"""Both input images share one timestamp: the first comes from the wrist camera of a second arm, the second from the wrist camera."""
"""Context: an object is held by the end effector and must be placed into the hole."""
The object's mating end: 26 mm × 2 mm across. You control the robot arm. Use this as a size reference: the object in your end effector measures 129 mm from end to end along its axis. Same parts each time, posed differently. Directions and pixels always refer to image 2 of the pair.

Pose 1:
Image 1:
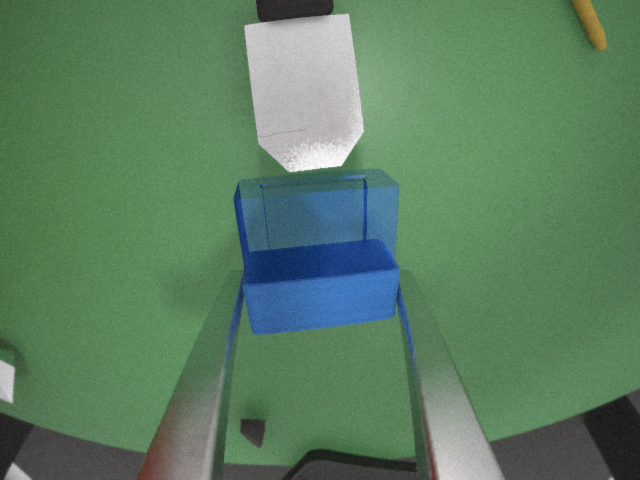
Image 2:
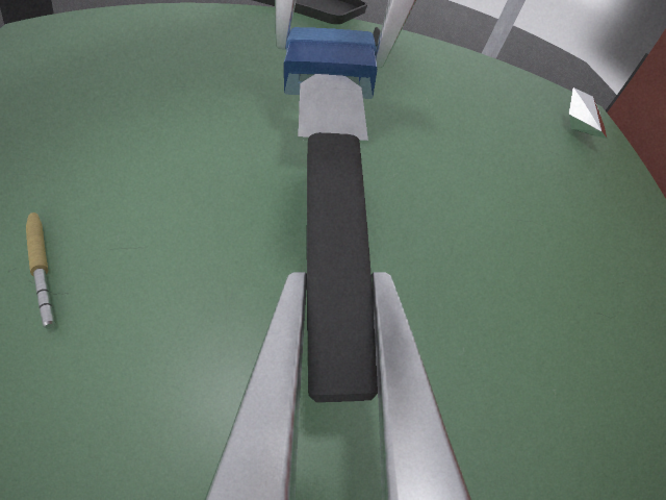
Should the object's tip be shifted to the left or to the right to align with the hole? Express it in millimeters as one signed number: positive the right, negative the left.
-0.3
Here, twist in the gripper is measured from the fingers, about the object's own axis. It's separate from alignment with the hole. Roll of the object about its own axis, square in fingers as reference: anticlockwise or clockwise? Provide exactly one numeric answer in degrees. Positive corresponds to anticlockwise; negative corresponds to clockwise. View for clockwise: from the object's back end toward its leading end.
-8
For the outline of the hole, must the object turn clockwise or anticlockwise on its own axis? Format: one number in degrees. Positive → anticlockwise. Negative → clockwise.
3

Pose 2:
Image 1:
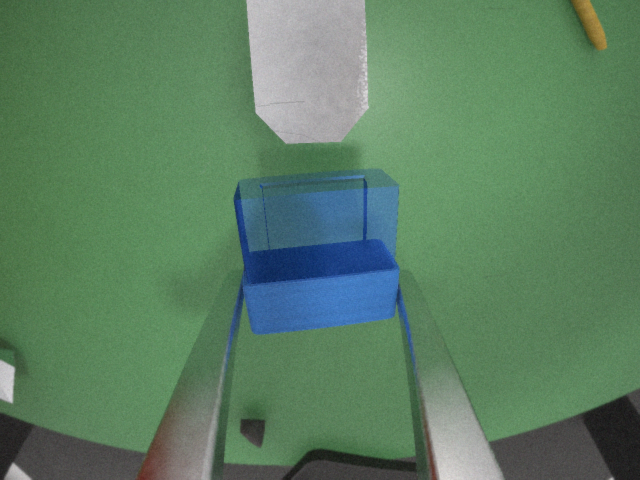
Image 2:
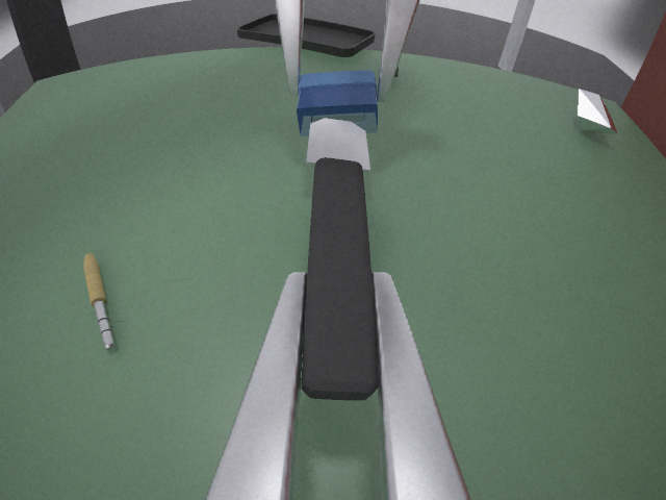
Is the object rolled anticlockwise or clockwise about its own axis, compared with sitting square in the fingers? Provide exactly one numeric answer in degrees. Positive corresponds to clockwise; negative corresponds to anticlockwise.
9
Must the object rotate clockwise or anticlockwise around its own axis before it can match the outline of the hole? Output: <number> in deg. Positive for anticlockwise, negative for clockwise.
13

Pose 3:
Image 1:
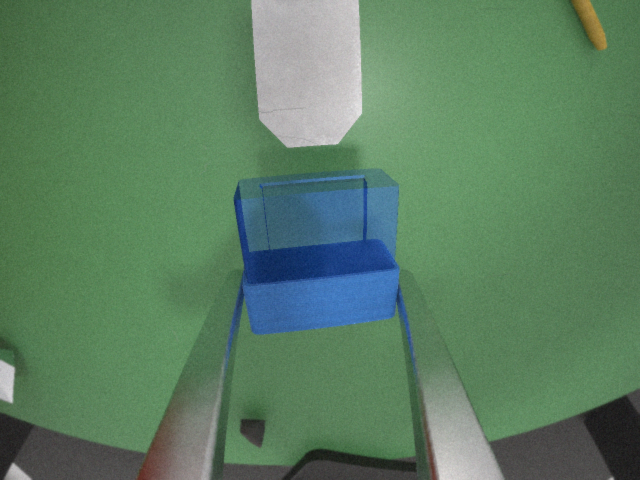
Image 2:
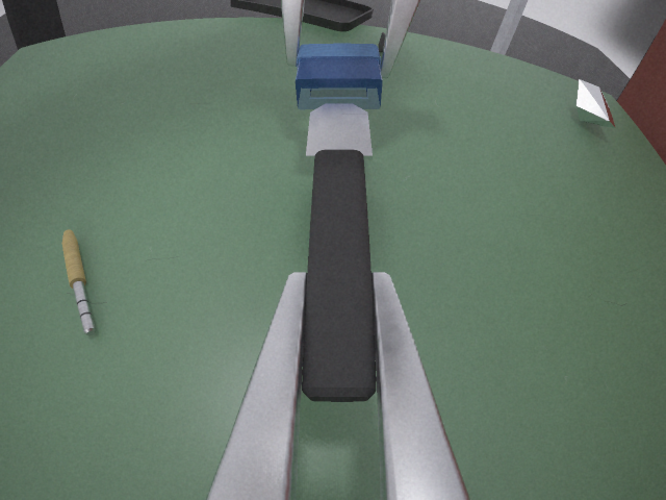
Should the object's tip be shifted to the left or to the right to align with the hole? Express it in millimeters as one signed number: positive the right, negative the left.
0.0
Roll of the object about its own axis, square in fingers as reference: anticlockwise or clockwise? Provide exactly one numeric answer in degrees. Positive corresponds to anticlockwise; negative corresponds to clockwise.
0
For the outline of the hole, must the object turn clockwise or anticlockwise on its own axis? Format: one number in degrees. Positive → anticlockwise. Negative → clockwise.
0

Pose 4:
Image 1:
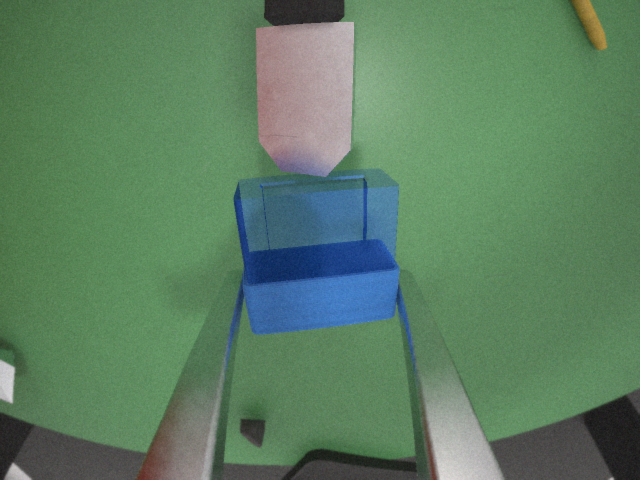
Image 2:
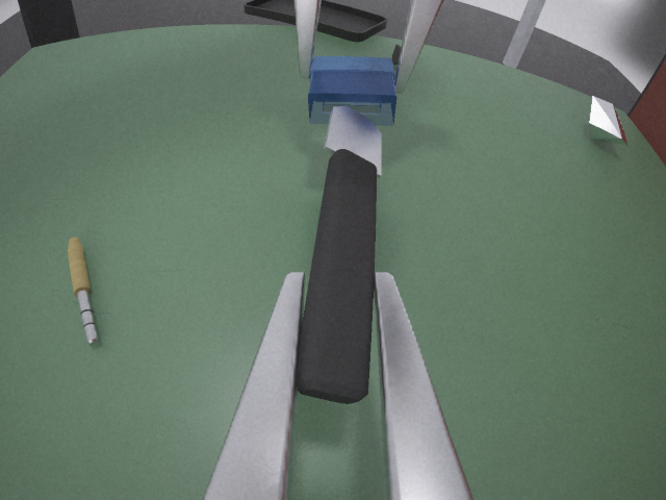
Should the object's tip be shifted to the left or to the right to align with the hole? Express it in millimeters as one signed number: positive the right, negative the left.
-2.7
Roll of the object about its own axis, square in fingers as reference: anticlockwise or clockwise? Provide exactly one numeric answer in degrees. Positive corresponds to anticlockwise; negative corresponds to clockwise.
-31
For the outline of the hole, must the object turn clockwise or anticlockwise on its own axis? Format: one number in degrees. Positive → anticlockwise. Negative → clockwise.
31

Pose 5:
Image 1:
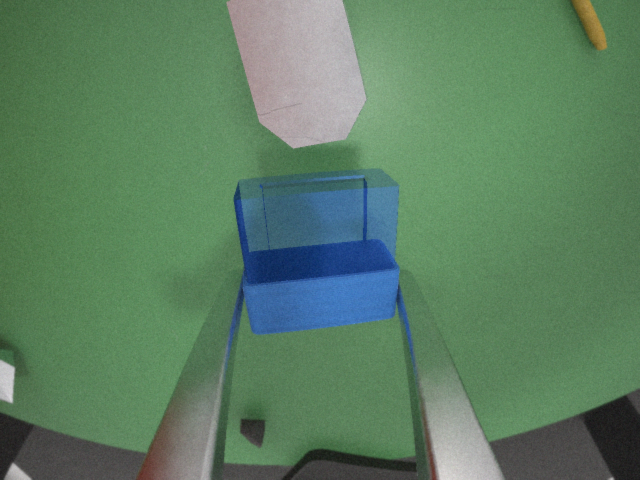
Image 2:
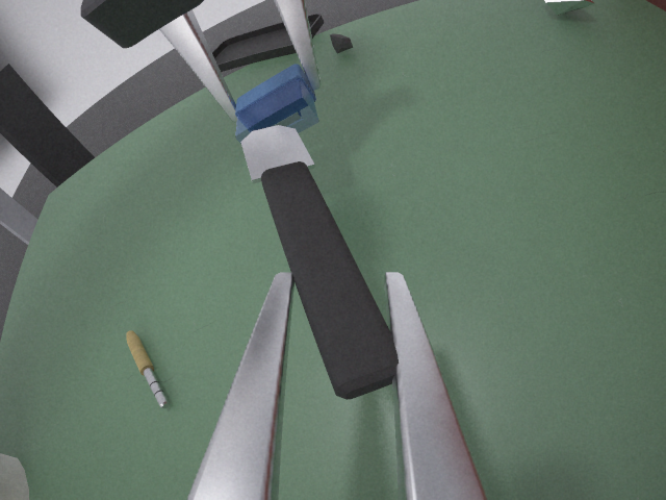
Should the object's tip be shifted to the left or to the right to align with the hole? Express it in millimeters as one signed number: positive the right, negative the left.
5.6
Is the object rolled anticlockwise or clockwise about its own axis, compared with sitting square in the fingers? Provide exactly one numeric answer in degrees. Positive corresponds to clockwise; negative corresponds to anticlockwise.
-1
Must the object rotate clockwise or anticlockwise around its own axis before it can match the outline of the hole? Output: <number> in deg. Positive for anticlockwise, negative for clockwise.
26
